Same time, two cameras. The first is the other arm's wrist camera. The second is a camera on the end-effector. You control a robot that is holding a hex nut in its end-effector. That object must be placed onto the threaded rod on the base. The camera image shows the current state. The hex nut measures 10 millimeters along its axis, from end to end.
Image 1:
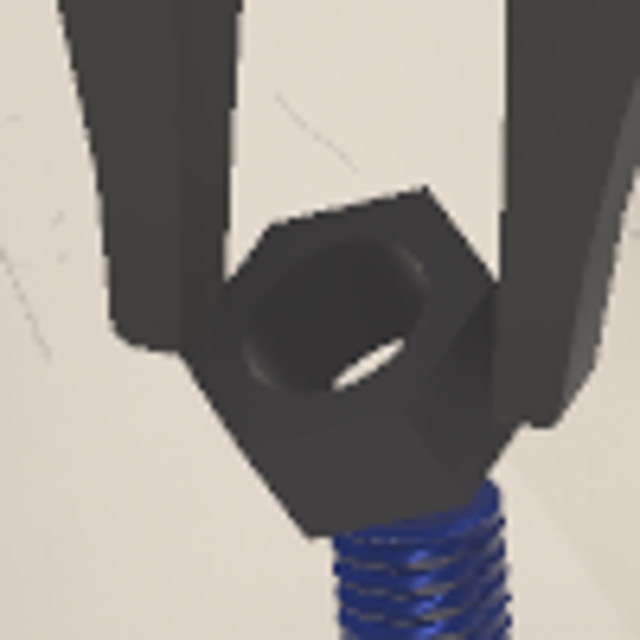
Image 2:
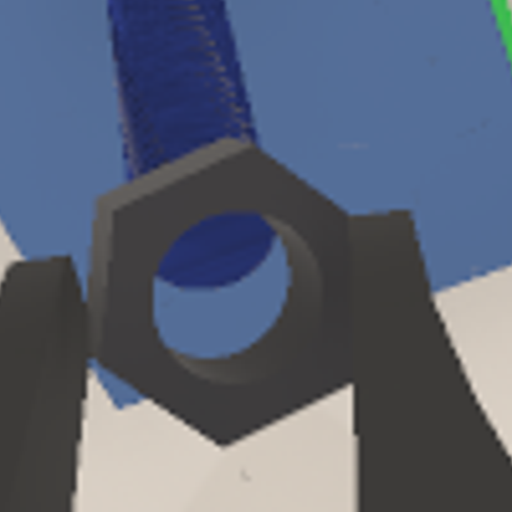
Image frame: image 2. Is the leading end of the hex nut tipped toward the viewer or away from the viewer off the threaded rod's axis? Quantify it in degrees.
31° away
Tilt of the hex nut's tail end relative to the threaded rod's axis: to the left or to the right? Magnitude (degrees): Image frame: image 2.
10° right
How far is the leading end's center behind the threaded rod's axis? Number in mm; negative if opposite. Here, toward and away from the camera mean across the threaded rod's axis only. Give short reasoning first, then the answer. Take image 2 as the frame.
Image 2: leading end at (210, 278), threaded rod at (206, 239)
Image 1: leading end at (401, 411), threaded rod at (415, 496)
Let g be the gap along the axis, d the offset away from image 2's camera, and s the offset to the right in image 2
s ≈ -0.3 mm
In image 2 it looks 3.1 mm out along the axis: 0.63 g + 0.77 d = 3.1
In image 1 it looks 5.7 mm out along the axis: 0.91 g + 0.37 d + 0.17 s = 5.7
Solving: g = 7.0 mm, d = -1.7 mm
So: -1.7
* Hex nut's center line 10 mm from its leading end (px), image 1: (336, 317)
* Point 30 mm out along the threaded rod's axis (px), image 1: (383, 70)
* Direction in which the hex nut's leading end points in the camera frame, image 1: [0.27, 0.61, 0.74]
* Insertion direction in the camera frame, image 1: [0.00, 0.93, 0.38]
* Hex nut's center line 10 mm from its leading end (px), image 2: (237, 297)
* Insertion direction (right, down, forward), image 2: [-0.16, -0.61, 0.78]
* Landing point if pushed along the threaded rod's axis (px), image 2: (200, 223)
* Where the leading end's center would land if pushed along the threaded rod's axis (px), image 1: (408, 507)
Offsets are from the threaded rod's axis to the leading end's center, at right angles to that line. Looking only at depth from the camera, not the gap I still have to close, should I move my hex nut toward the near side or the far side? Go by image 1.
Toward the far side.
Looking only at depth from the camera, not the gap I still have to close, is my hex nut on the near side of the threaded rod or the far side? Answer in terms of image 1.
It's on the near side.
